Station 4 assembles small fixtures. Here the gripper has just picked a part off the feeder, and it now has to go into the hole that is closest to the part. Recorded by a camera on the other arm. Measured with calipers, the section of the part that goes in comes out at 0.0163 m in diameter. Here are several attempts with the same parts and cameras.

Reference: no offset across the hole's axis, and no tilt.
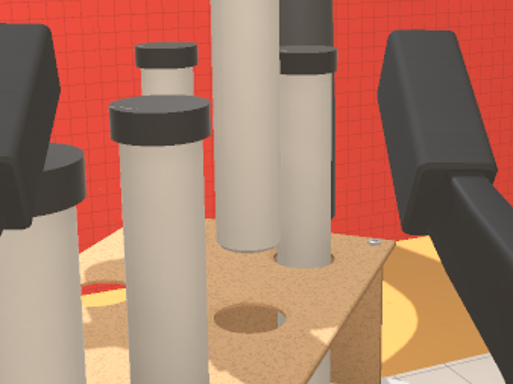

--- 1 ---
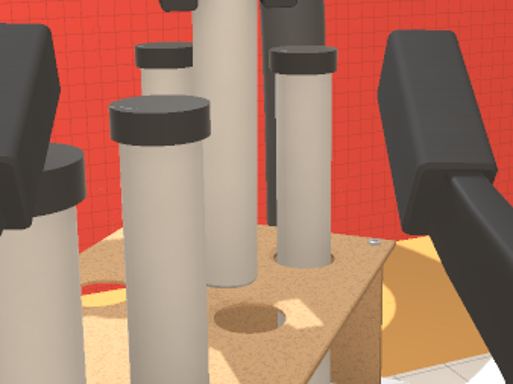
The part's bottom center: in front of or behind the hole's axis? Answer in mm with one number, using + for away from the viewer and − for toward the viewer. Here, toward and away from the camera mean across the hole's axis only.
4

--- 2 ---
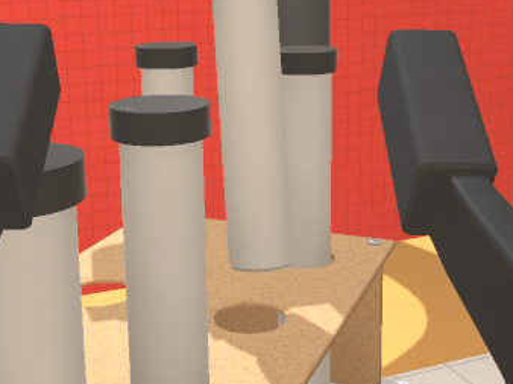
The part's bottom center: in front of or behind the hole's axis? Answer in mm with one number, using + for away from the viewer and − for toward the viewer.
0
